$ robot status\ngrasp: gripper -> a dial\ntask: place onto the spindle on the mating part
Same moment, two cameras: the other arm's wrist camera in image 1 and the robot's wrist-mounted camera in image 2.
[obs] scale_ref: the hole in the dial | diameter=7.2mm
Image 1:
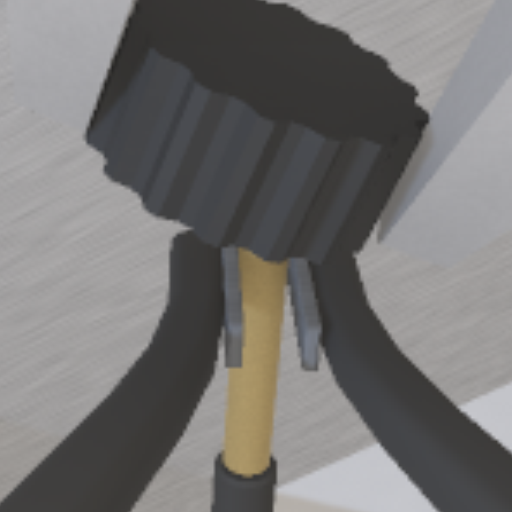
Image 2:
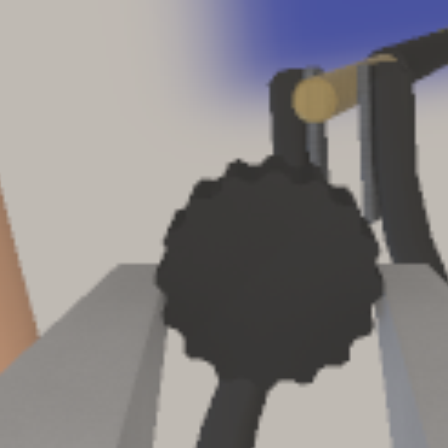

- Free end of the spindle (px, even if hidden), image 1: [270, 150]
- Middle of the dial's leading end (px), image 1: [230, 168]
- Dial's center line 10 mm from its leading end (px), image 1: [266, 87]
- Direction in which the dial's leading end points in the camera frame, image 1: [-0.35, 0.83, 0.43]
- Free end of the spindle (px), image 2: [313, 101]
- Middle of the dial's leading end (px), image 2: [270, 258]
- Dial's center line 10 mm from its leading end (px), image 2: [270, 277]
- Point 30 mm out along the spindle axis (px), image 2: [246, 128]
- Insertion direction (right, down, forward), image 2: [0.31, -0.30, 0.90]
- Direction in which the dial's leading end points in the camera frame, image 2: [0.00, -0.31, 0.95]
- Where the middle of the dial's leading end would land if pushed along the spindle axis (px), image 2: [287, 244]
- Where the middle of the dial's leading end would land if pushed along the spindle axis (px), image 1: [225, 242]

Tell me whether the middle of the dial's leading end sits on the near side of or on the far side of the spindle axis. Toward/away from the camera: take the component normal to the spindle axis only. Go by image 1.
Near side

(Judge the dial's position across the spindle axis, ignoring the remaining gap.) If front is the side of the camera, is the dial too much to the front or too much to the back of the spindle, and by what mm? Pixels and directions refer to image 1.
Too much to the front, 22.8 mm.

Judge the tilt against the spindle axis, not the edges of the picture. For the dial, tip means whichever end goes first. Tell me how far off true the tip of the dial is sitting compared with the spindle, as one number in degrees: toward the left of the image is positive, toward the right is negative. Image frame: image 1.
18°

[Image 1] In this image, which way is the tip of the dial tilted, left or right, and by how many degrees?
Left, 18 degrees

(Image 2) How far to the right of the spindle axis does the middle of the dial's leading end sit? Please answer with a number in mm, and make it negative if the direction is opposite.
-3.9

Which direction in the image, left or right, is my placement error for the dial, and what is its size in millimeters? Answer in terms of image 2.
Left, 3.9 mm

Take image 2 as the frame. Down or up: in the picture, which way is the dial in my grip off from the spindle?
down
